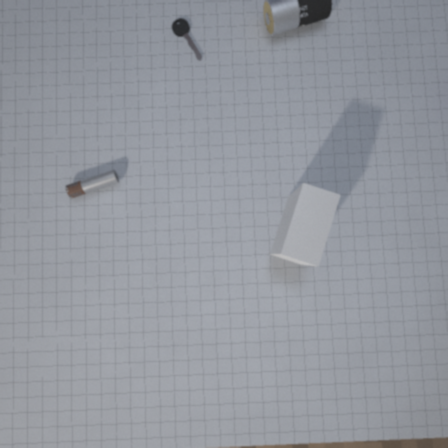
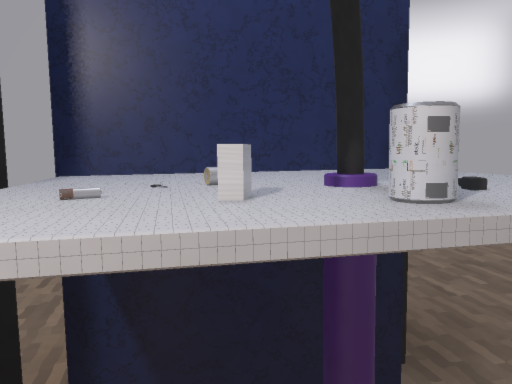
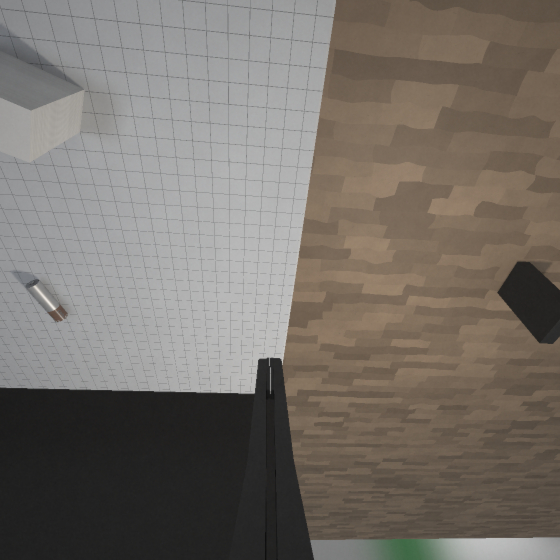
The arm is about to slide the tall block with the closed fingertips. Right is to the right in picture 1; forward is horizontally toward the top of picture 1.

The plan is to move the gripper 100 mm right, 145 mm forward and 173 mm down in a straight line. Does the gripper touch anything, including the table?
No.
